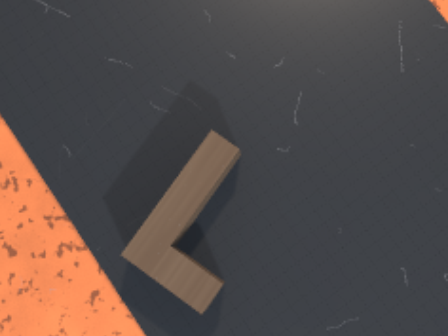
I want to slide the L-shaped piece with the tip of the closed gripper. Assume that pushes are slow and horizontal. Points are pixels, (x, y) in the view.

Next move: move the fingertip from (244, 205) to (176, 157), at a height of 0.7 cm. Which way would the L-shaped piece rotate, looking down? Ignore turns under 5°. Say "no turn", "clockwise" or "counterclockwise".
counterclockwise

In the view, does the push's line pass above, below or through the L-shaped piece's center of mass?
Above it

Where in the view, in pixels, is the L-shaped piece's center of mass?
(184, 224)

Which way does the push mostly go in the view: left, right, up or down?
left
